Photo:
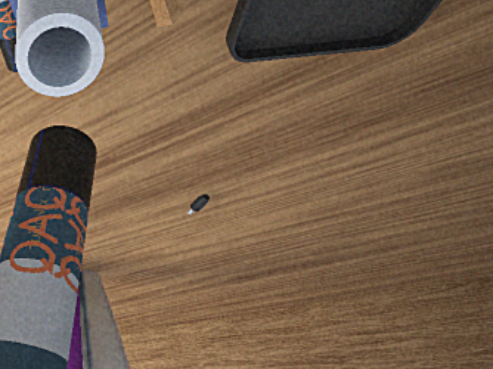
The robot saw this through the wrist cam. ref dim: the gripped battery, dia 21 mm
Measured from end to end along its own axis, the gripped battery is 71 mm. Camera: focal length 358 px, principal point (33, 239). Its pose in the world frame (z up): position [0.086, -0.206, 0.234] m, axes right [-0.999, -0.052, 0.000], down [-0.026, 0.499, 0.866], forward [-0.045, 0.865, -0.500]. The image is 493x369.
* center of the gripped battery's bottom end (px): (63, 150)
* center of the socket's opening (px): (59, 59)
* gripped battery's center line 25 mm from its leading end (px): (49, 216)
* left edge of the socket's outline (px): (27, 62)
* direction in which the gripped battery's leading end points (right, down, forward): [0.19, -0.85, 0.49]
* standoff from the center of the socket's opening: 42 mm
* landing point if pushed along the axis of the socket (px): (58, 66)
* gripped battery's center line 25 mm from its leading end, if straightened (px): (66, 217)
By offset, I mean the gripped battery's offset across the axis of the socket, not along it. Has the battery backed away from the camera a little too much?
Yes
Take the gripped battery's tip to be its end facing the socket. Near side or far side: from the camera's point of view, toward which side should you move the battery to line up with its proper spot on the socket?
Near side
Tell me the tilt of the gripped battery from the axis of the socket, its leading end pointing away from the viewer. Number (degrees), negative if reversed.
+1.4
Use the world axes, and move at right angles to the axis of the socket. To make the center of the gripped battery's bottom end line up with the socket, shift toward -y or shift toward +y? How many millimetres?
3 mm -y
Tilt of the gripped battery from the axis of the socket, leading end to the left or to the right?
right
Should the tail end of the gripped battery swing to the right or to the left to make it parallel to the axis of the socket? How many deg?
10.8 degrees right
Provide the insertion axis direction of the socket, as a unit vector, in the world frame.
[0.00, 0.00, -1.00]
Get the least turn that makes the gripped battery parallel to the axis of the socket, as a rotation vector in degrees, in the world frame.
[0, -11, 0]
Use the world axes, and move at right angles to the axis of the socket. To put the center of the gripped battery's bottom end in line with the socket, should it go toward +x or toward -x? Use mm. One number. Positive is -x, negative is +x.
0
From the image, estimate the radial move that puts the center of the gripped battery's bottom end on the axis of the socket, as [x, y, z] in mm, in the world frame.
[0.0, -3.1, 0.0]
